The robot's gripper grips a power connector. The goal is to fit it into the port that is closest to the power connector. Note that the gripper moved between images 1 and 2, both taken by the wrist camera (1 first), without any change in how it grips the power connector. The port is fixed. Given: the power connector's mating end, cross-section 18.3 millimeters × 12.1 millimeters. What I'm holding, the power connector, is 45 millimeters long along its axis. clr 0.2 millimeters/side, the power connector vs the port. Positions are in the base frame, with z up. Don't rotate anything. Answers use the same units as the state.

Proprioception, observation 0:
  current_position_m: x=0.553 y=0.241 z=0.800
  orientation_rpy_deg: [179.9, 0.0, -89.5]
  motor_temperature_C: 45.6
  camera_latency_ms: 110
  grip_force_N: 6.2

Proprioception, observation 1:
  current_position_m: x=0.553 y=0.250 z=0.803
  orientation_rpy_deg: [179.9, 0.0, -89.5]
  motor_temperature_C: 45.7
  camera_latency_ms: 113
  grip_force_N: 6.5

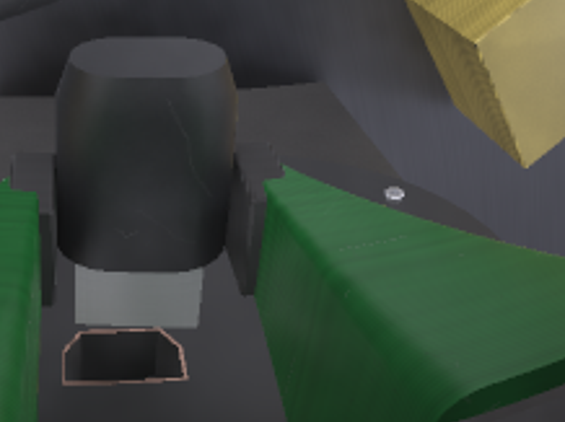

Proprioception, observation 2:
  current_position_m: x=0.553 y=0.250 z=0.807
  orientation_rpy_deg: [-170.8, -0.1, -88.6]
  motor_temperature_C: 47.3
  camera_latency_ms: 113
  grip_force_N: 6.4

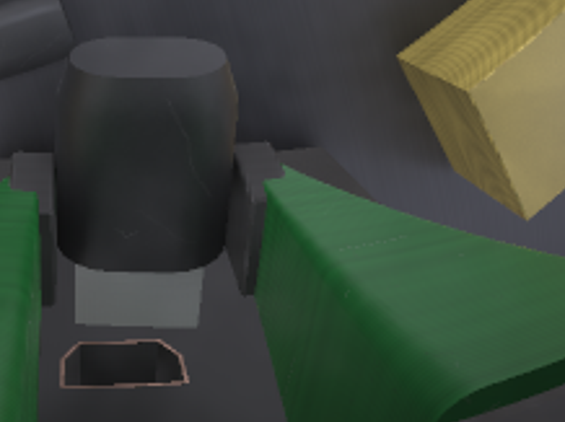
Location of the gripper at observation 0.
x=0.553 y=0.241 z=0.800
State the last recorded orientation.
[-170.8, -0.1, -88.6]
